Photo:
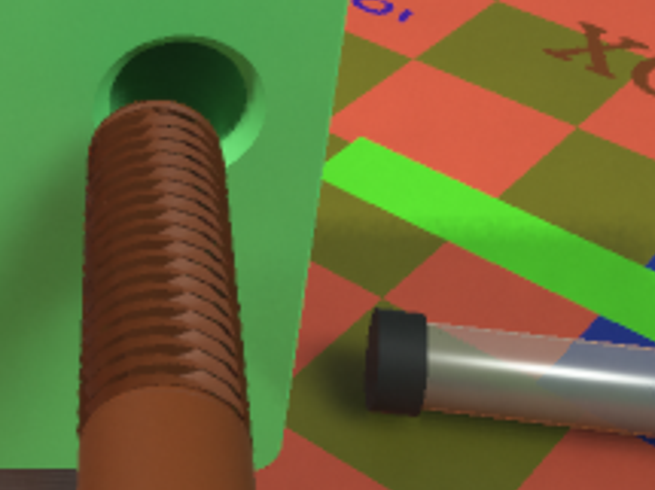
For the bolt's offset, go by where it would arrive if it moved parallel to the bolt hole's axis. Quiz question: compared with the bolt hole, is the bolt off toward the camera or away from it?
Away from it
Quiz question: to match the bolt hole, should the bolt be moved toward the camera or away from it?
Toward it
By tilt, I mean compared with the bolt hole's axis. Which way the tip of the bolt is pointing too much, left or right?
It points too much to the right.
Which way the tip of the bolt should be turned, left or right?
It should be turned to the left.
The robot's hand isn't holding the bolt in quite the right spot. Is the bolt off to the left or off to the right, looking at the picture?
It's off to the left.
